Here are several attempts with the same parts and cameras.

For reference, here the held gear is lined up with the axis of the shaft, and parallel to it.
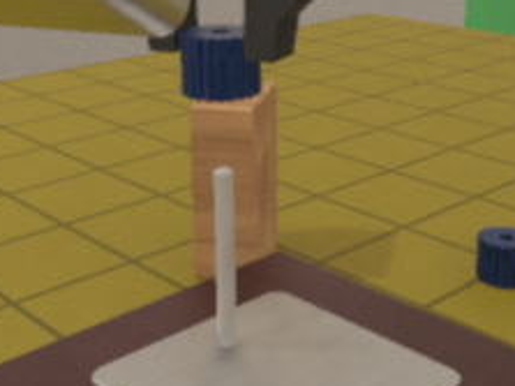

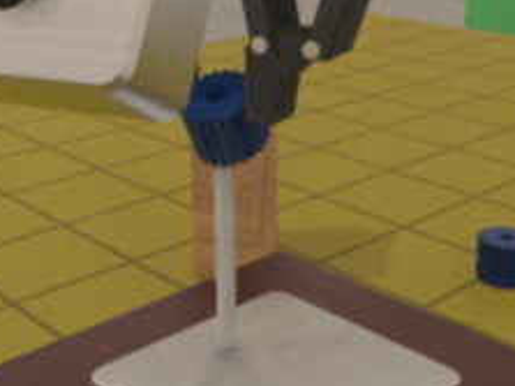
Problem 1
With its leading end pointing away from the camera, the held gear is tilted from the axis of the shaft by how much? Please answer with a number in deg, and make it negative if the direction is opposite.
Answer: 26
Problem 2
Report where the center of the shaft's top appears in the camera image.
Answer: (223, 170)
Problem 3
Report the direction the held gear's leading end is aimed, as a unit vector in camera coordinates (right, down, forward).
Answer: [0.23, 0.74, 0.63]

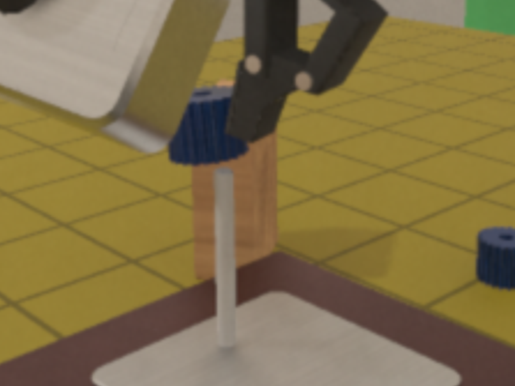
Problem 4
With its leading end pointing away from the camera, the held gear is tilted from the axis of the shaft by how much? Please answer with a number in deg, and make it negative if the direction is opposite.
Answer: -3
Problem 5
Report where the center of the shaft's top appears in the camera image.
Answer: (223, 170)
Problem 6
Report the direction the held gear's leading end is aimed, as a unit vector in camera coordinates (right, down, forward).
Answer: [0.10, 0.98, 0.18]

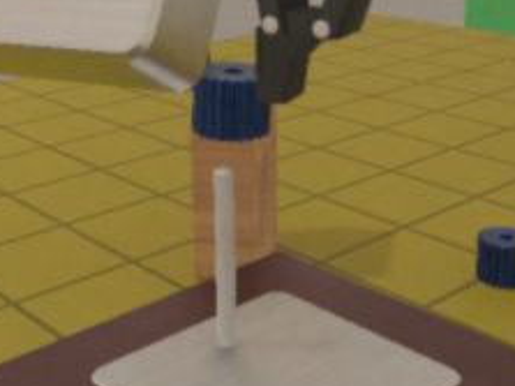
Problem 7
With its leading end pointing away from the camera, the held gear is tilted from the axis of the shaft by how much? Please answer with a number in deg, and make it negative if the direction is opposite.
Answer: 2
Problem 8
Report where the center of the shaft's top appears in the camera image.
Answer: (223, 170)
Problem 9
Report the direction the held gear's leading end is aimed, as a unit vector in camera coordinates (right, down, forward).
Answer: [-0.04, 0.96, 0.26]

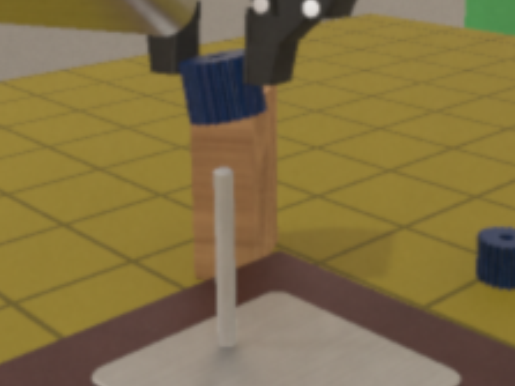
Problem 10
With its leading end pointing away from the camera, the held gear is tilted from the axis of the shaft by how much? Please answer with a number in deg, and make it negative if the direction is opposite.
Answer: -5
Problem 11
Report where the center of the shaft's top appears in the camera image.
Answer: (223, 170)
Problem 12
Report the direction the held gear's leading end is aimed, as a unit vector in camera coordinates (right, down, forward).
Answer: [0.17, 0.97, 0.15]

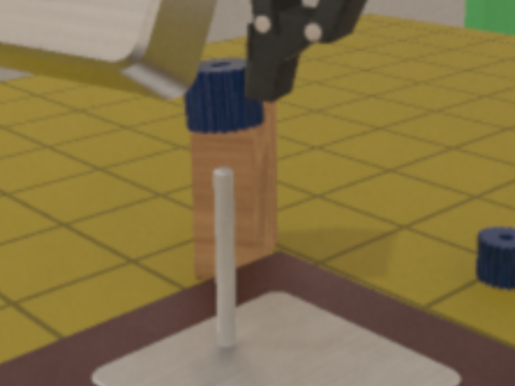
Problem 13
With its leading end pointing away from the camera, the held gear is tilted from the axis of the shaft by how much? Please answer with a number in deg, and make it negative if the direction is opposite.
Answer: -3
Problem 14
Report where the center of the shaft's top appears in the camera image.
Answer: (223, 170)
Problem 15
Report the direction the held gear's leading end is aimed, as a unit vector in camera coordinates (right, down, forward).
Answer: [0.08, 0.98, 0.19]

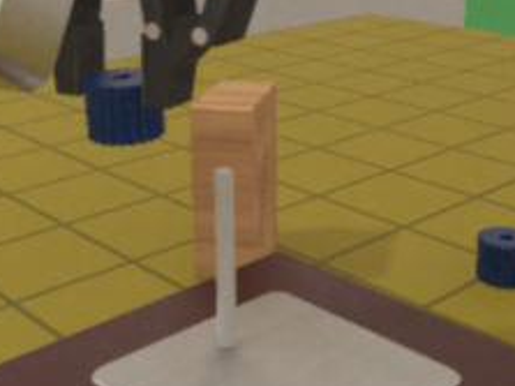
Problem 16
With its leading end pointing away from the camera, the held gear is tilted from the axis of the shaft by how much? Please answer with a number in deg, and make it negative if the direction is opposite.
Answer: 2
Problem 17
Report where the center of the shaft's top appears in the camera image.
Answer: (223, 170)
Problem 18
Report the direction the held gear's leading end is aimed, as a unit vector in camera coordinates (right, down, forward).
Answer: [0.04, 0.96, 0.27]
